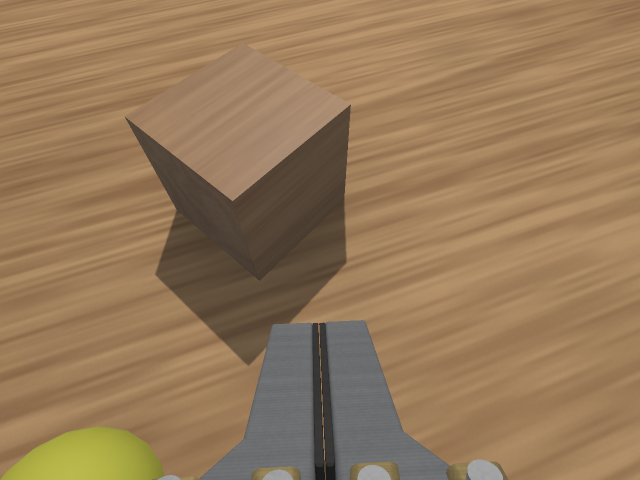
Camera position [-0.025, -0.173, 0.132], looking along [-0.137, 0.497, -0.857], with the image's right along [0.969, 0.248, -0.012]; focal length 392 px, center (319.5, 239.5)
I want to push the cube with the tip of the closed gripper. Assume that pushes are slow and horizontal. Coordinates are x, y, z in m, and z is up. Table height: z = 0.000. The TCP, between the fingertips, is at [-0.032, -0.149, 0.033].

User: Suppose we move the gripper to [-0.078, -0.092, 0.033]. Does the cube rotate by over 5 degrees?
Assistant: Yes.

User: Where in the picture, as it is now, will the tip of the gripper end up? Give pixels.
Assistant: [230, 158]

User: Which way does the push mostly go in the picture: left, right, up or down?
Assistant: up
